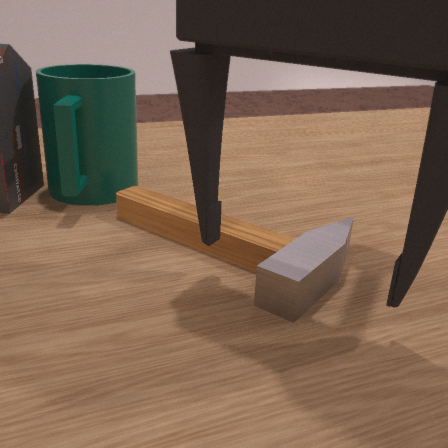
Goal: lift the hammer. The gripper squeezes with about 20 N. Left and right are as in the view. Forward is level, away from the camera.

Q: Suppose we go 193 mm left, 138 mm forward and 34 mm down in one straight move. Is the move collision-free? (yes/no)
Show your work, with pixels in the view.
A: Path of the gripper's tip: (294, 269) to (39, 214)
Height above the table: 24 mm to -10 mm
After 45 mm, a finger hits the hammer at (317, 265).
Answer: no
